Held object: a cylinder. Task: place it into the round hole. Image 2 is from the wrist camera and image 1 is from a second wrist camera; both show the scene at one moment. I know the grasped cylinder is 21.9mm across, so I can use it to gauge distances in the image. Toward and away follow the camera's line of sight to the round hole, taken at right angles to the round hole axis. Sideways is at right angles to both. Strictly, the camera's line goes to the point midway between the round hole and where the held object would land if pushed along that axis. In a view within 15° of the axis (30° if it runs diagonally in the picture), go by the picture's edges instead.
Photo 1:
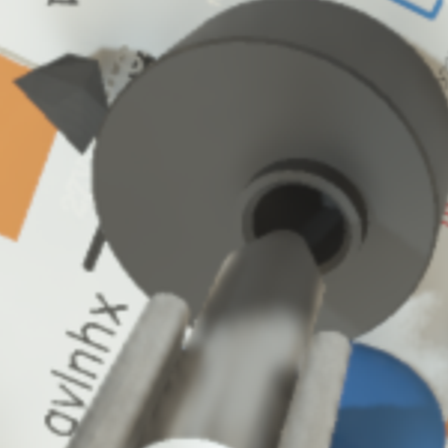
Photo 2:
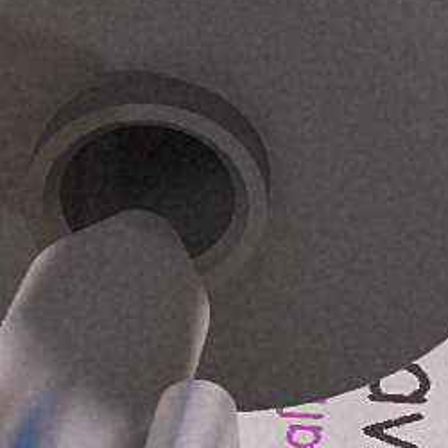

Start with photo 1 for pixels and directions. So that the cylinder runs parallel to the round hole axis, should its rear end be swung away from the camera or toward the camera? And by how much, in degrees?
Toward, 1.2°
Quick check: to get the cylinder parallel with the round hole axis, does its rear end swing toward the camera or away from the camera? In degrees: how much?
Toward, 1.2°
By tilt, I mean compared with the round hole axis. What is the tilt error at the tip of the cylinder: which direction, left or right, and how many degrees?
Left, 5.6°
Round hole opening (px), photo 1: (296, 230)
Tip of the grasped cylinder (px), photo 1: (284, 249)
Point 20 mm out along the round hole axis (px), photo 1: (269, 278)
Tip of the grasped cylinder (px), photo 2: (139, 245)
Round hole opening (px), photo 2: (146, 206)
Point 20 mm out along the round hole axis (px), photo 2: (126, 304)
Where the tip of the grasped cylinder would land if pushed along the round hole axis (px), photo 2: (147, 206)
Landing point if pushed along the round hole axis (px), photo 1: (295, 230)
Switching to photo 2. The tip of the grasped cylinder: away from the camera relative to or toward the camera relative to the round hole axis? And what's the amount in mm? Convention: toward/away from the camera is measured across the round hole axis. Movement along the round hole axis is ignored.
0.0 mm
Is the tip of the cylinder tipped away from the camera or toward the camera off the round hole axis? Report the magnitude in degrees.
Away, 0.9°
